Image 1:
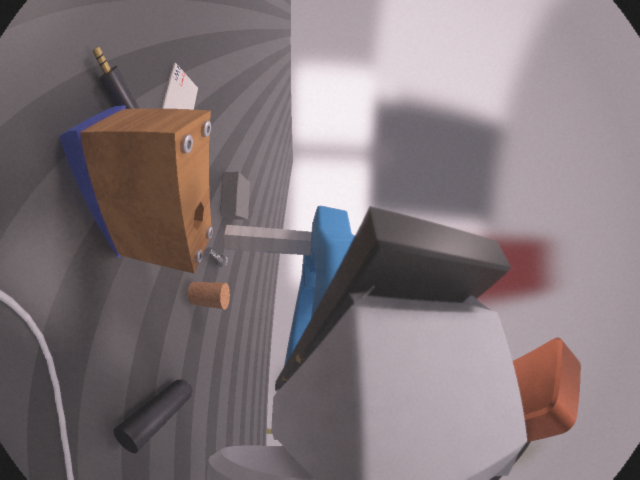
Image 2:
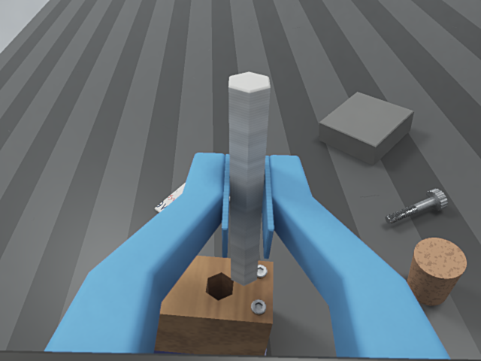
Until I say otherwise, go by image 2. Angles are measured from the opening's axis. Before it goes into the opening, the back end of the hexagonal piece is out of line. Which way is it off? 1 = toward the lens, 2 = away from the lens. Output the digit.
2
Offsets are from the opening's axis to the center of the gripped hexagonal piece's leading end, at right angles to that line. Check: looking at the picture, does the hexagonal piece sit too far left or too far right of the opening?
Too far right
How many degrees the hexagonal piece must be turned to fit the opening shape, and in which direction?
4° clockwise
